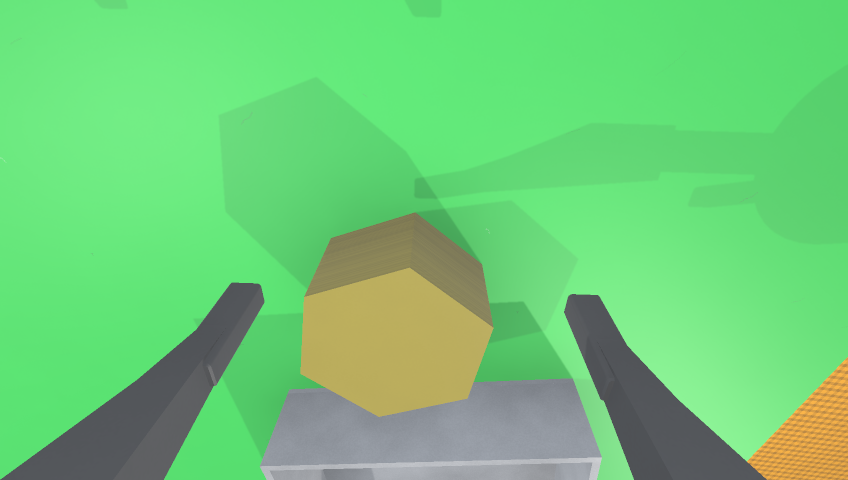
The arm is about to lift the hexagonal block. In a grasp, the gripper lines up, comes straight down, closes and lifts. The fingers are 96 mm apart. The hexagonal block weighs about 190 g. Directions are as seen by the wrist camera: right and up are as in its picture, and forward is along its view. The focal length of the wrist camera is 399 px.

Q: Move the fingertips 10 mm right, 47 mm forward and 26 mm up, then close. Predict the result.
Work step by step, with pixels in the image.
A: Open fingertips: [330, 219] and [550, 226]
Their height above the table: 9 mm
Way in: clear.
The fingers overlap it by 36 mm from their tips.
They only catch its edge, so the first finger pushes it aside.
Answer: A finger catches its edge, and pushes it aside.
